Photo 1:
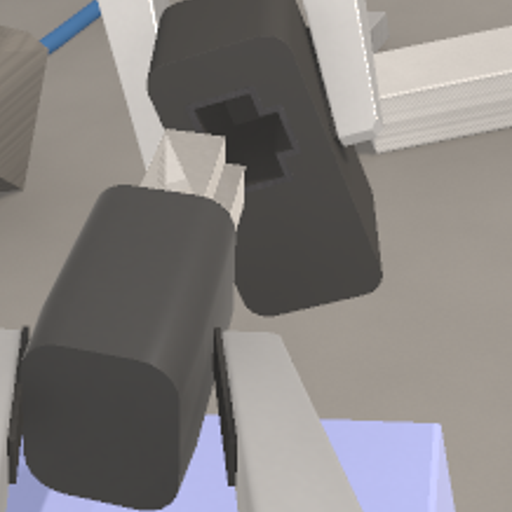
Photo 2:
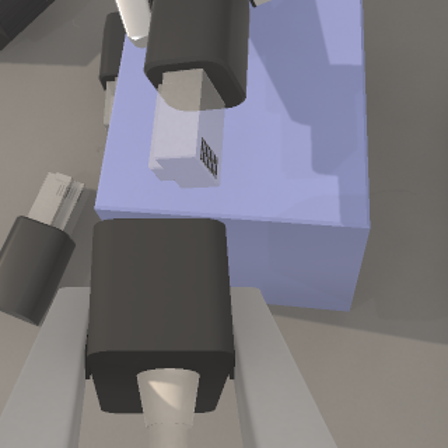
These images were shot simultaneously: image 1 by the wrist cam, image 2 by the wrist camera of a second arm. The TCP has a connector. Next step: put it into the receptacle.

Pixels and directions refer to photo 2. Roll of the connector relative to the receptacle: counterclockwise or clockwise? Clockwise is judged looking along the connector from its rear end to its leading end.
Clockwise
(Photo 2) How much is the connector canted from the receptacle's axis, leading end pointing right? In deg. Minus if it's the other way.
-6.8
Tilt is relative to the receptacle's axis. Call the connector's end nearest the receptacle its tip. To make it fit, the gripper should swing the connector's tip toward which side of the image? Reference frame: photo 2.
Right
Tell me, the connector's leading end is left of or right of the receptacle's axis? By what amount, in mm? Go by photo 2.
Right, 3.5 mm
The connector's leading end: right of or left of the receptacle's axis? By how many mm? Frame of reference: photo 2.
Right, 3.5 mm
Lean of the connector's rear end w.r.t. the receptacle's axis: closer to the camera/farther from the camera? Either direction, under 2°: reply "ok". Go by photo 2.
Closer
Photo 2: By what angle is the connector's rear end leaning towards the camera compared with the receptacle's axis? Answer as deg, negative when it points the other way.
+4.1
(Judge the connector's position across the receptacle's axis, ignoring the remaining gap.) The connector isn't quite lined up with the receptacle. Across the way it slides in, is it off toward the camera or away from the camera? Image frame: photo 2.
toward
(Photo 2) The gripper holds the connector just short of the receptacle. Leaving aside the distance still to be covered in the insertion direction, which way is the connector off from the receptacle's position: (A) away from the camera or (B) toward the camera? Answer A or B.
B
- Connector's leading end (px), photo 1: (195, 177)
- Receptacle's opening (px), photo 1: (239, 142)
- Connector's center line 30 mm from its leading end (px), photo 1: (125, 359)
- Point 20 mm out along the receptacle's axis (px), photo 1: (233, 247)
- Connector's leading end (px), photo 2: (187, 173)
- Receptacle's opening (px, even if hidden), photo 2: (166, 254)
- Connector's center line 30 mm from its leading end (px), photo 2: (201, 13)
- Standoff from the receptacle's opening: 11.1 mm
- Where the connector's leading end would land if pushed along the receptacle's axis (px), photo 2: (190, 244)
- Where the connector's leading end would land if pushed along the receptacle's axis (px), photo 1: (201, 124)
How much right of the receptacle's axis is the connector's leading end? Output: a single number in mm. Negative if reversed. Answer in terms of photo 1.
-4.7
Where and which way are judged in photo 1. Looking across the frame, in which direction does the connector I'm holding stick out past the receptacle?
To the left.
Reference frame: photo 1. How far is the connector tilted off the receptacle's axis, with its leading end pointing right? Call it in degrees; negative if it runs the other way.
+7.9
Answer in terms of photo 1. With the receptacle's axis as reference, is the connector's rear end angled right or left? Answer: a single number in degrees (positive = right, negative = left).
-7.9
